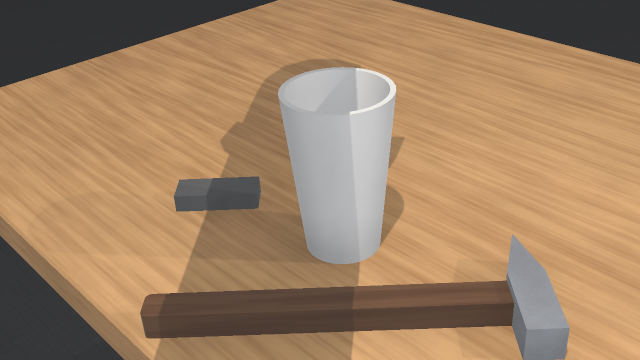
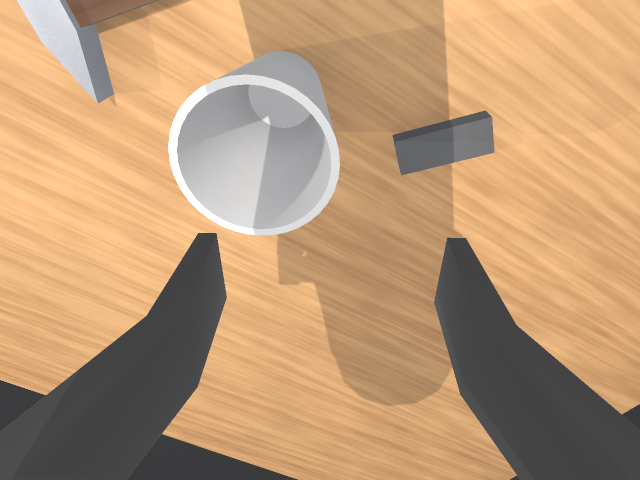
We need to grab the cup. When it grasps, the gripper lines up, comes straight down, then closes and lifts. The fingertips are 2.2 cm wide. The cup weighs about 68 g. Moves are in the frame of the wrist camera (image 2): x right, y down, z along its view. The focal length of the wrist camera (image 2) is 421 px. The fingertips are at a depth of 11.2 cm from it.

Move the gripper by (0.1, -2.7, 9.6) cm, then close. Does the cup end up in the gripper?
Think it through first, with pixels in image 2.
Open fingertips: (269, 199) and (386, 201)
Their height above the table: 8.7 cm
Way in: a finger hits the cup at (252, 233).
Answer: No.

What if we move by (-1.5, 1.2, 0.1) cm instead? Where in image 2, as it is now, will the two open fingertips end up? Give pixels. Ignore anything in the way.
(168, 312) and (384, 317)
